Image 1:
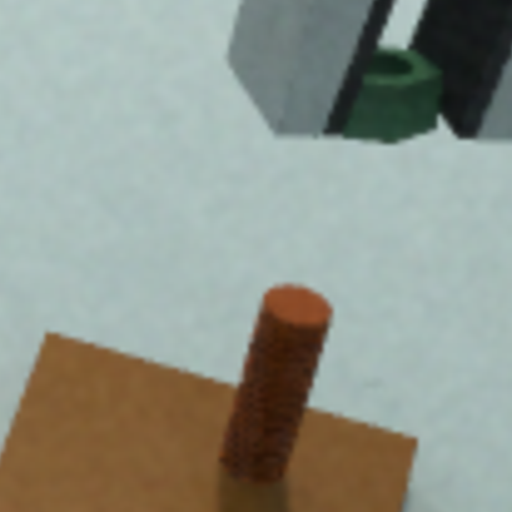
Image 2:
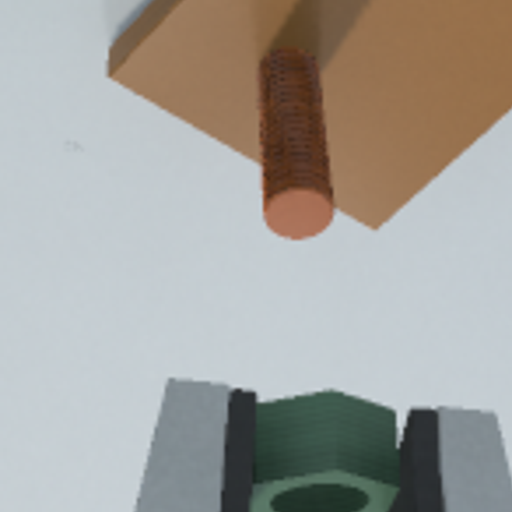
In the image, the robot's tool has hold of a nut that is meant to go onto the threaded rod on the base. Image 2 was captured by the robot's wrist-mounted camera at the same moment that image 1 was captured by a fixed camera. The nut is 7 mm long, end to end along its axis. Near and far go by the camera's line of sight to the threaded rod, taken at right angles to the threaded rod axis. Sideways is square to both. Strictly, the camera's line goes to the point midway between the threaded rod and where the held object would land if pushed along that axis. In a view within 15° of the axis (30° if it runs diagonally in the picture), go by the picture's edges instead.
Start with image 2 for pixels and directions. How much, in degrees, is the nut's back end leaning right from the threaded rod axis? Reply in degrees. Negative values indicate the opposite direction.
-2

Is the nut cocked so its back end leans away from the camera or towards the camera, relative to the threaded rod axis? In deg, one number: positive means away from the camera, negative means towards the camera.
+15

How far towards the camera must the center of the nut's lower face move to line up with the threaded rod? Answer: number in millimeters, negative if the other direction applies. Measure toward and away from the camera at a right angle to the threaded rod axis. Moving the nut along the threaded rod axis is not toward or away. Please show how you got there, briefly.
Image 2: leading end at (317, 421), threaded rod at (299, 215)
Image 1: leading end at (365, 122), threaded rod at (298, 304)
Let g be the gap along the axis, d the offset away from image 2's camera, and s the offset to the right in image 2
s ≈ 0.2 mm
In image 2 it looks 17.8 mm out along the axis: 0.71 g + 0.7 d = 17.8
In image 1 it looks 1.4 mm across the axis (right is positive): -0.68 d - 0.73 s = 1.4
Solving: g = 27.3 mm, d = -2.3 mm
Answer: -2.3

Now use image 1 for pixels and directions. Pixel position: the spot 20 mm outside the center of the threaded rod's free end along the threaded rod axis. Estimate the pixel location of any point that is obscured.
(339, 162)

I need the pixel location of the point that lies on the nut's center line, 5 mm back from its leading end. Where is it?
(370, 79)

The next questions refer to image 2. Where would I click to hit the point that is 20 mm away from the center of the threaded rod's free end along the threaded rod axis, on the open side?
(311, 371)

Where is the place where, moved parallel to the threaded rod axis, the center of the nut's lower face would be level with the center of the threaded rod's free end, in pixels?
(299, 199)

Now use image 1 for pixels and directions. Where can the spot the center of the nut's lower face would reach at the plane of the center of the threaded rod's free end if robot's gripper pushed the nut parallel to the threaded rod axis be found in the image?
(308, 316)

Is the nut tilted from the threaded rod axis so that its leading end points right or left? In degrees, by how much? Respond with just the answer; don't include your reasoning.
Right, 9 degrees

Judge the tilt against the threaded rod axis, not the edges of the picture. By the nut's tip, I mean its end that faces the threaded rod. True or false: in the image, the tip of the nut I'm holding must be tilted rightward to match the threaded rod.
False

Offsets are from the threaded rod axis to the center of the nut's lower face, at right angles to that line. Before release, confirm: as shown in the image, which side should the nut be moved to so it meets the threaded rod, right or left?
Left
